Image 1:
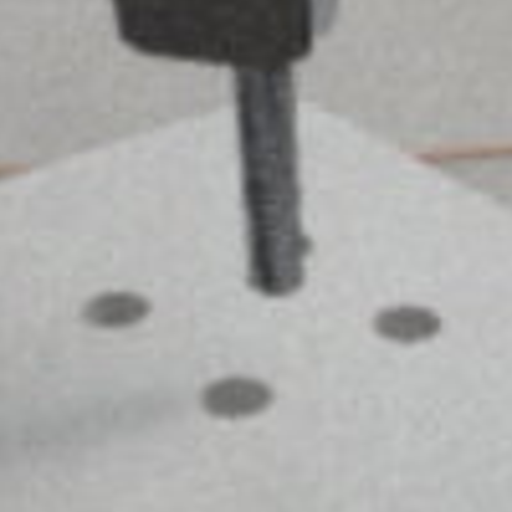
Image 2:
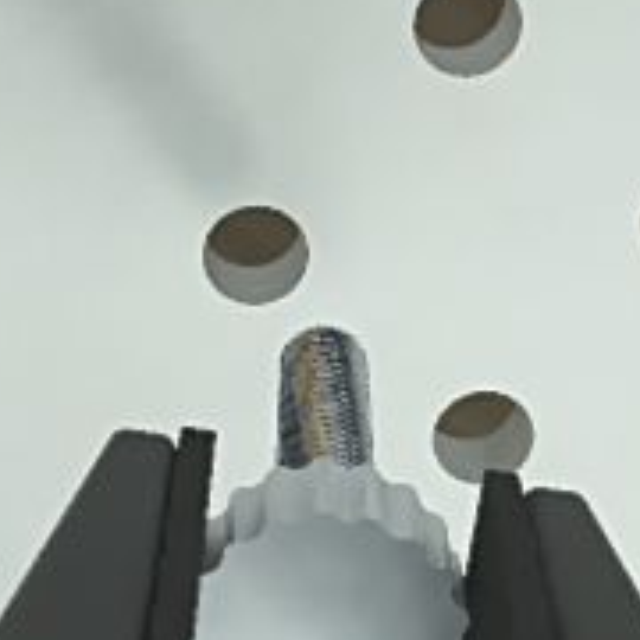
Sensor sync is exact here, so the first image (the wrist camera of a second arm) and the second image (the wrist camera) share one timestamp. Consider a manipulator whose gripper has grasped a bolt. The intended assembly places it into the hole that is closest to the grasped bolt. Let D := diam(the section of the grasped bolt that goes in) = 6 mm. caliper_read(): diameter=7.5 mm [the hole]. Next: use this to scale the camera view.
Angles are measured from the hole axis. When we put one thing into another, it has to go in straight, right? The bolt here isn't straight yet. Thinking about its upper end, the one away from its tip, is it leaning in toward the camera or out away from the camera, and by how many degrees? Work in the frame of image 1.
In toward the camera, 4 degrees.
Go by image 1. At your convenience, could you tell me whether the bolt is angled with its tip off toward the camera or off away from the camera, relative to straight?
Away
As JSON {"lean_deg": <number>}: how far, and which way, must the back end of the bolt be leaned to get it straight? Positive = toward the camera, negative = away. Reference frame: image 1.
{"lean_deg": -4}
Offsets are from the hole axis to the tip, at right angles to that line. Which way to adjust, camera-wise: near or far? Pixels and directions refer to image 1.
Near.
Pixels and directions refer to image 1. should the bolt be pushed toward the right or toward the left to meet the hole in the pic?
toward the left
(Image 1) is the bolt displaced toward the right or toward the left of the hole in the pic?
toward the right
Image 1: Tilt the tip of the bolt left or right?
Left
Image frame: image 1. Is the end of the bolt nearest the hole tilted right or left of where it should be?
right
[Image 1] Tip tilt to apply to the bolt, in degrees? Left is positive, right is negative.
+2°
